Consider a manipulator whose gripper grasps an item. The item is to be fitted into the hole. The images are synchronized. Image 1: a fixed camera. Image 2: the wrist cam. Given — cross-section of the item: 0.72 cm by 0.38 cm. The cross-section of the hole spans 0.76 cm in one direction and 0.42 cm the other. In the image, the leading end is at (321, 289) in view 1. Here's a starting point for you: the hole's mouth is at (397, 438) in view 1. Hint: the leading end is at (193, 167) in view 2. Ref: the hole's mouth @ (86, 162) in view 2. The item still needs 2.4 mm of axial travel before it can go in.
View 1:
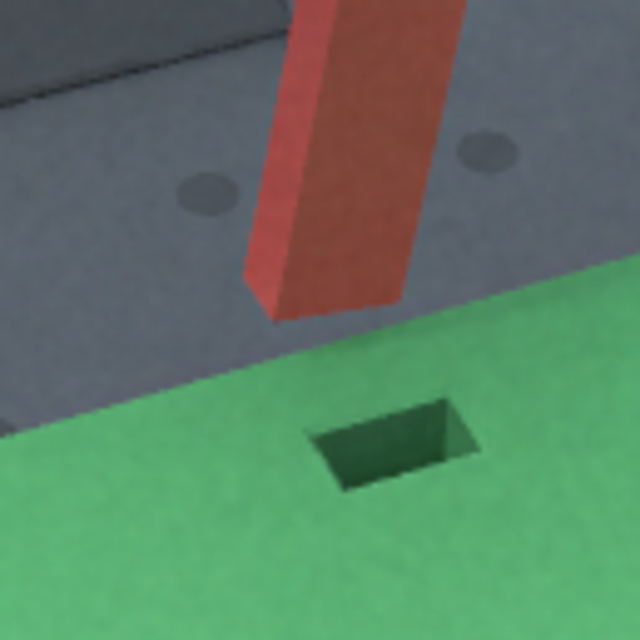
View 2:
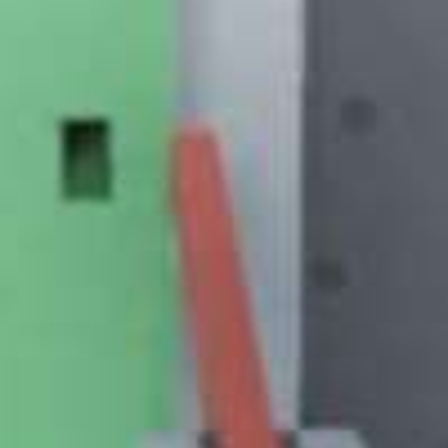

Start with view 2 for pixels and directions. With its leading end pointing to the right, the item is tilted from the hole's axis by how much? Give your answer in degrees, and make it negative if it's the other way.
-2
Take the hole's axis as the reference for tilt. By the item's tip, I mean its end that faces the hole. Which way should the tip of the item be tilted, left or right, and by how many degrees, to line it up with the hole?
Right, 2 degrees
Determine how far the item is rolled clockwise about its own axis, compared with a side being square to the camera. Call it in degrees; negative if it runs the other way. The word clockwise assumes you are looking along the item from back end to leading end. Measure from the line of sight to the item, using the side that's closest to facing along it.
9
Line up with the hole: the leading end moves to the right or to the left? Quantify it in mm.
9.1 mm left
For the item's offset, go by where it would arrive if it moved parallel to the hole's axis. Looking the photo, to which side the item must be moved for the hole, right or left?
Left
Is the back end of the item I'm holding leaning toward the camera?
No.
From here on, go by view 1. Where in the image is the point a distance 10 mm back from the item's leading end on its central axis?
(355, 127)
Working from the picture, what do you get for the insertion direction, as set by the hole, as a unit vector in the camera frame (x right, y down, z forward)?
[-0.02, 0.56, 0.83]
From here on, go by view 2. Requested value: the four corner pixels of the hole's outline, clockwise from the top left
(61, 120), (110, 119), (111, 203), (63, 203)
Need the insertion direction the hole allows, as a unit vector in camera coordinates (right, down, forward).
[0.04, -0.25, 0.97]
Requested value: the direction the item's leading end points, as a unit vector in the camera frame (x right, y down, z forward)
[0.00, -0.41, 0.91]
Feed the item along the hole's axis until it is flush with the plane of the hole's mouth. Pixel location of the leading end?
(192, 158)
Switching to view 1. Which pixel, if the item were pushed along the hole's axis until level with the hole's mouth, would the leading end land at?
(320, 324)
